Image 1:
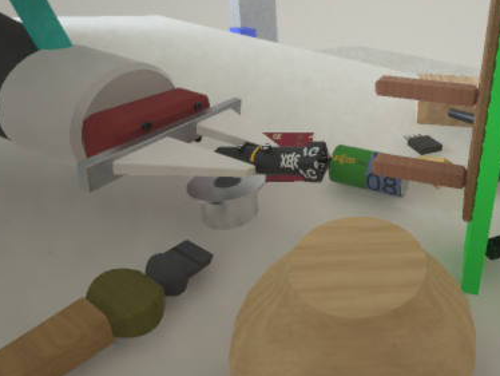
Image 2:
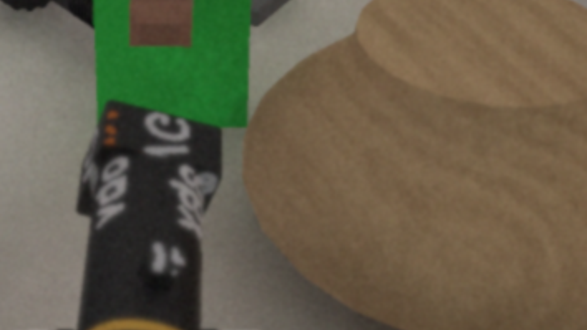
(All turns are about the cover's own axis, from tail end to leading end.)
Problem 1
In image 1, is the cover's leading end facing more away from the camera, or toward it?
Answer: Toward
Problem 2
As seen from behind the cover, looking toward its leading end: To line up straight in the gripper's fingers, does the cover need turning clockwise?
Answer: No
